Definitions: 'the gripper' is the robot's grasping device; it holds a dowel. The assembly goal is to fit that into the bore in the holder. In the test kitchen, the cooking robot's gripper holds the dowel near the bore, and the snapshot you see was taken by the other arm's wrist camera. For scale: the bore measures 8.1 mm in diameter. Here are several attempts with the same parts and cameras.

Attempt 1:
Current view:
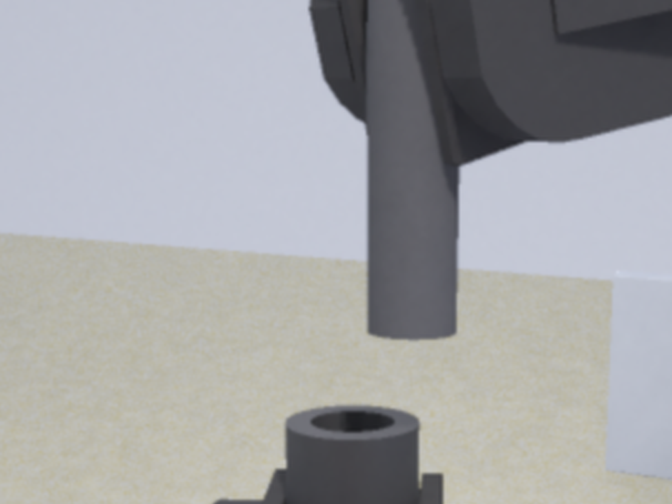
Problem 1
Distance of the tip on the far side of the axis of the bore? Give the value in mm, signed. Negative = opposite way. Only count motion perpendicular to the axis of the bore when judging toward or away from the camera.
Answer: -6.4
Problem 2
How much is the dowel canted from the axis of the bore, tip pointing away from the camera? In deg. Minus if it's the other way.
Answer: 0
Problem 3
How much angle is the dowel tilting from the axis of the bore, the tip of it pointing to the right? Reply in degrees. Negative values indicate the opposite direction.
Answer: 0

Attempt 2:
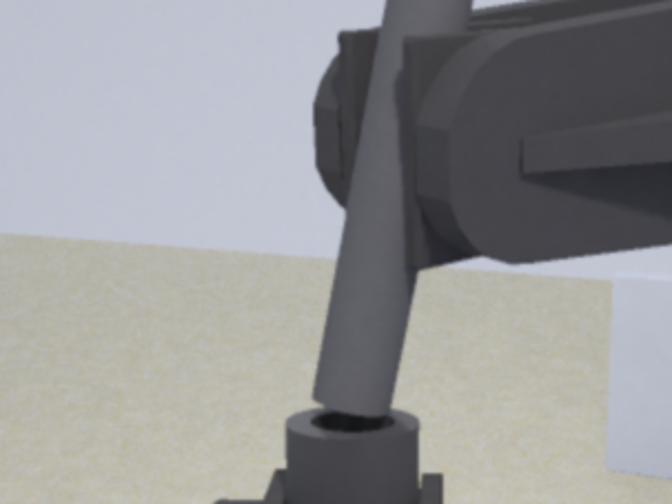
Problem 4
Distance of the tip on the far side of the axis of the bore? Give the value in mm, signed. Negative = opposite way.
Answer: 3.4
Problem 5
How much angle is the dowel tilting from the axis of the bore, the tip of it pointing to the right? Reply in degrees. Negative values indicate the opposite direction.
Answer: -11

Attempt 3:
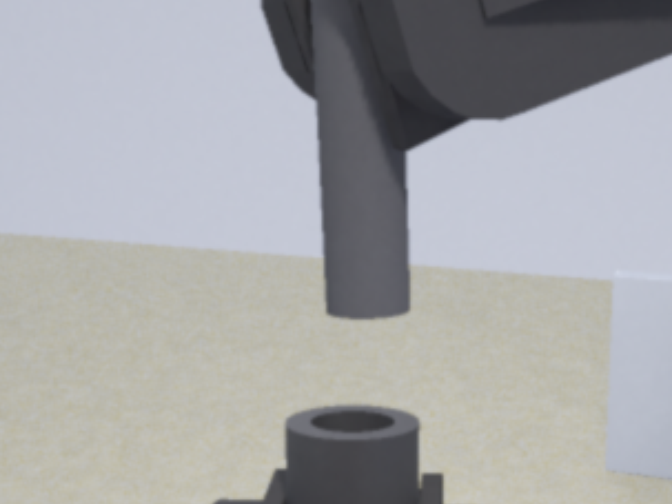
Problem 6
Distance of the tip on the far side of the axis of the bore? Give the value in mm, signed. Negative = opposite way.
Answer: -0.2
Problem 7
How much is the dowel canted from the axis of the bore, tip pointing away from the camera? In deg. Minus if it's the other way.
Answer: 3
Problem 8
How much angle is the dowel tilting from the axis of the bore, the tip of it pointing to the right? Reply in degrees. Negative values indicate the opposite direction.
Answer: 2

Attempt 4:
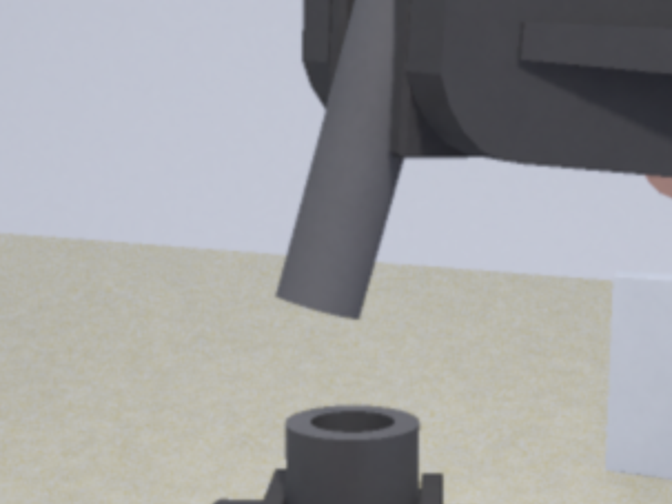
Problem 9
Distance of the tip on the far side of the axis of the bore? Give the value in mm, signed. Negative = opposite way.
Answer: -2.4
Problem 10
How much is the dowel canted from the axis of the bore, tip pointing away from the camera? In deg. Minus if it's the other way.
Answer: -4
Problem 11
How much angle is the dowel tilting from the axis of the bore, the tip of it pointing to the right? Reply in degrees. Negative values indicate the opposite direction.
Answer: -16

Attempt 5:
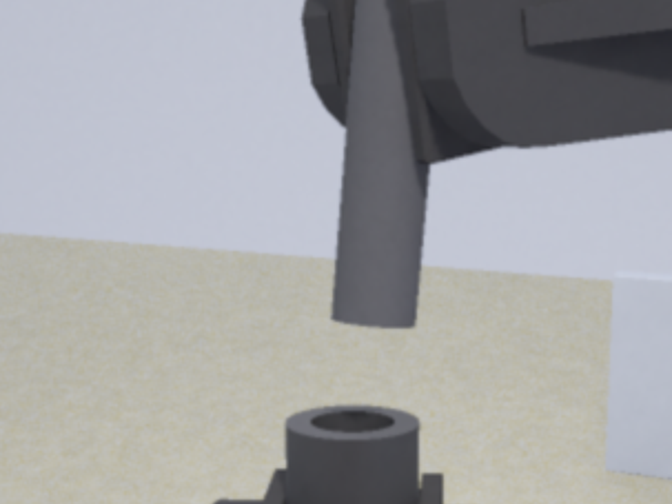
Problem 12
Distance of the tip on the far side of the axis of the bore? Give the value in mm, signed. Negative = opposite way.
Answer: -1.0
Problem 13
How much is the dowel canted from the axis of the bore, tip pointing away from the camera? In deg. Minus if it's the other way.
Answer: -3
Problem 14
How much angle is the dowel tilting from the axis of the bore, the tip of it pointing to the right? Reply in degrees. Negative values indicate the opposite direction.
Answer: -5

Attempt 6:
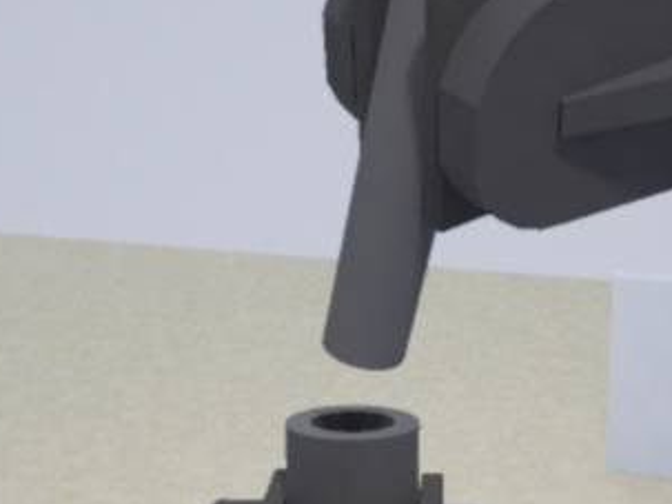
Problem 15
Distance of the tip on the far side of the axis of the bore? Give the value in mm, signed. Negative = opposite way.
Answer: -1.2
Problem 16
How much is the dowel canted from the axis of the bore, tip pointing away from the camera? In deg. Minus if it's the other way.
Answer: 19
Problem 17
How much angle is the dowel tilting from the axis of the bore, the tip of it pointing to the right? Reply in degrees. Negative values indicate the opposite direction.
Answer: -11

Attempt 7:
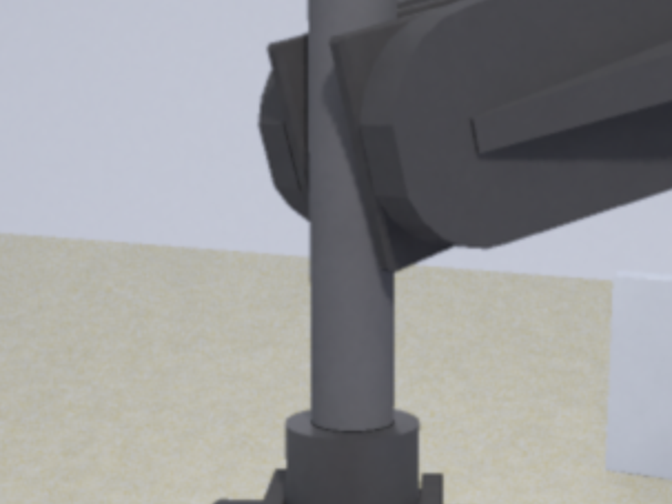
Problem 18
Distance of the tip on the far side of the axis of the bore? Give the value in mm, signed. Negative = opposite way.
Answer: 0.0
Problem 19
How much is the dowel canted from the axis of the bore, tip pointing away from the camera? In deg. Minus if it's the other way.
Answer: 0
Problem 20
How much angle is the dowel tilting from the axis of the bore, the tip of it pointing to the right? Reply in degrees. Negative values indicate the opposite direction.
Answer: 0

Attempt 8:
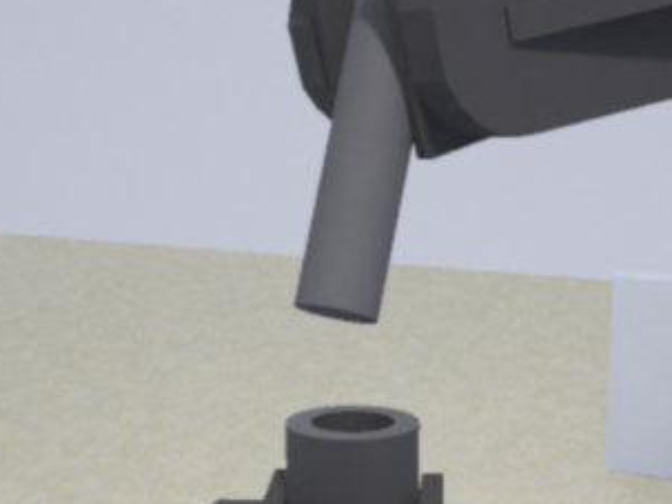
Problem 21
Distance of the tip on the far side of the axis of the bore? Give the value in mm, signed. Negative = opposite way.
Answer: -1.2
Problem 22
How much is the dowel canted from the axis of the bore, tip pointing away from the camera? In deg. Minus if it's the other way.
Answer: -17
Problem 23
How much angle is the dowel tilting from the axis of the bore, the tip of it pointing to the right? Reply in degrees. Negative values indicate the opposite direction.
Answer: -11
